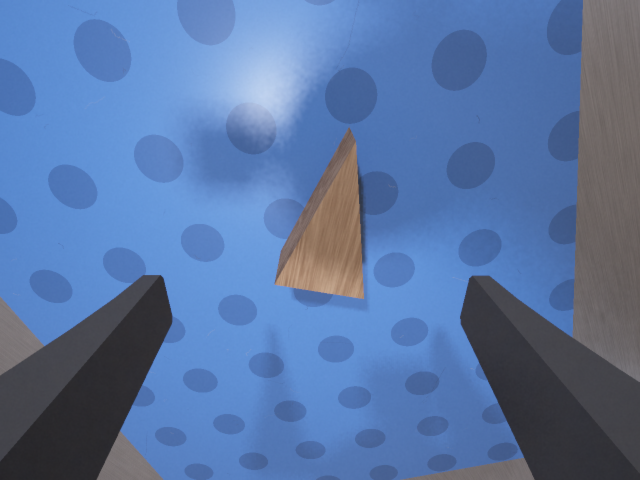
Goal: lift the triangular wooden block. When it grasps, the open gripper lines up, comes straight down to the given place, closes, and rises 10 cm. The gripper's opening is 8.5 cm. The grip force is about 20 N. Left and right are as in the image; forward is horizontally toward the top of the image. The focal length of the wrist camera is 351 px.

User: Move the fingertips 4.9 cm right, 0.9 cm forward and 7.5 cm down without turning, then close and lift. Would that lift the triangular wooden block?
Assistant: No

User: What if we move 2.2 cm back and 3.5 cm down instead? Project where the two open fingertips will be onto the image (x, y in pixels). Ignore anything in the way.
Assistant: (210, 288) and (420, 288)

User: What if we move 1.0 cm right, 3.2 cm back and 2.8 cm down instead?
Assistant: (234, 319) and (447, 319)

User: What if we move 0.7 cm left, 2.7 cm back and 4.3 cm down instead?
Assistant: (200, 287) and (398, 288)

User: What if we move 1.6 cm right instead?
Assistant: (224, 297) and (520, 297)

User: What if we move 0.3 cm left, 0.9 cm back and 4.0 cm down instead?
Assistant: (202, 256) and (415, 256)

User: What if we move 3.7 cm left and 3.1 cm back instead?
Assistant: (74, 374) and (335, 374)

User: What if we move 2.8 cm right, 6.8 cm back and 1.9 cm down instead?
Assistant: (284, 400) and (483, 399)

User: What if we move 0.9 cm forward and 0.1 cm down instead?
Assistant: (162, 270) and (469, 271)
